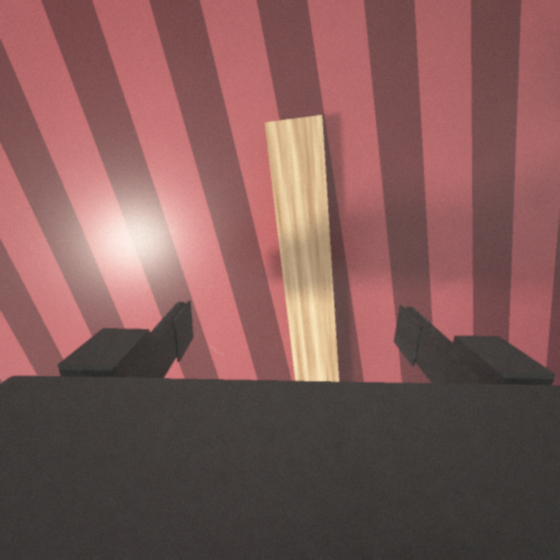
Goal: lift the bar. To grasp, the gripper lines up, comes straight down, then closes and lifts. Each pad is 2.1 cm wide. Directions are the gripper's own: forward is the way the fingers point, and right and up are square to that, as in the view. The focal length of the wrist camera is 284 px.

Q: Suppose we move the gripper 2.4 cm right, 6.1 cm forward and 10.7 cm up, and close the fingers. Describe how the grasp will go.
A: It's held firmly, and lifts cleanly.

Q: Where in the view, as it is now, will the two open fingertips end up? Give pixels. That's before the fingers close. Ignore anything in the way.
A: (249, 115) and (423, 120)
